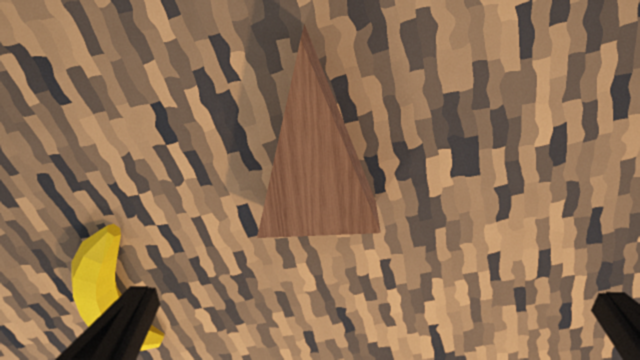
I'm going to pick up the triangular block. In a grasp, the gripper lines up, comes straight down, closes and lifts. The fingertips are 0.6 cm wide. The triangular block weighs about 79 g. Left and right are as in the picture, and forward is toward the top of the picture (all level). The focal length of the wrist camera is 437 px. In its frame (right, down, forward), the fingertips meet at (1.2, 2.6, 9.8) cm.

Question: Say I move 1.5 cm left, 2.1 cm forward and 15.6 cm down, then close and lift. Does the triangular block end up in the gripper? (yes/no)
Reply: yes

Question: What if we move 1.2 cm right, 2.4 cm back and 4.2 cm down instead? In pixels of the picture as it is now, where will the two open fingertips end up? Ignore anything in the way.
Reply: (249, 254) and (539, 257)

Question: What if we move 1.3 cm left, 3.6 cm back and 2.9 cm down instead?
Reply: (169, 308) and (469, 312)
